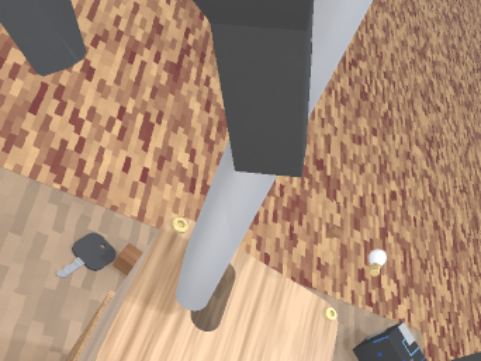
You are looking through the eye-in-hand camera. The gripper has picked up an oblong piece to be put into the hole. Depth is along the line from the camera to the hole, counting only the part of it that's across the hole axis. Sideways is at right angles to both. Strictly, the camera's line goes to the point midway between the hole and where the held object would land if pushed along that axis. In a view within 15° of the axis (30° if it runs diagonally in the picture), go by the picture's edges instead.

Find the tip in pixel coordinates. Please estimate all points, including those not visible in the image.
(195, 275)

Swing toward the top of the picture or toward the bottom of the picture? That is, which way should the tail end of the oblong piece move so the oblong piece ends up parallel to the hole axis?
down

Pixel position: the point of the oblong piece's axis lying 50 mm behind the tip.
(246, 165)

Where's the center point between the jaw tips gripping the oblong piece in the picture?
(284, 89)

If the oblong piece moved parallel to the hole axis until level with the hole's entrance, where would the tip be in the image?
(191, 280)

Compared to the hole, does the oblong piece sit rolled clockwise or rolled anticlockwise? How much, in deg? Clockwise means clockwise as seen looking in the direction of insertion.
anticlockwise, 8°

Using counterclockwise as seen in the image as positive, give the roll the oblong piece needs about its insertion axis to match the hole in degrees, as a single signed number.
-8

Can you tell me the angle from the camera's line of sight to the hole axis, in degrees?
34°

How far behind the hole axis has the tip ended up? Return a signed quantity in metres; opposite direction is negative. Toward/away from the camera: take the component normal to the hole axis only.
-0.0030

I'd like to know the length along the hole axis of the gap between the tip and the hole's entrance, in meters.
0.0037 m

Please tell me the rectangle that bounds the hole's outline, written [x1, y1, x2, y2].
[190, 258, 235, 331]

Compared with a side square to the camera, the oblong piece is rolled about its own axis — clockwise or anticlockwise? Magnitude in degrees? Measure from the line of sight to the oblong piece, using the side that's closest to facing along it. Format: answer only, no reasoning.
anticlockwise, 10°

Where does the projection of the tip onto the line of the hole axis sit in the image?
(218, 289)

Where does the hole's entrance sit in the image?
(214, 293)
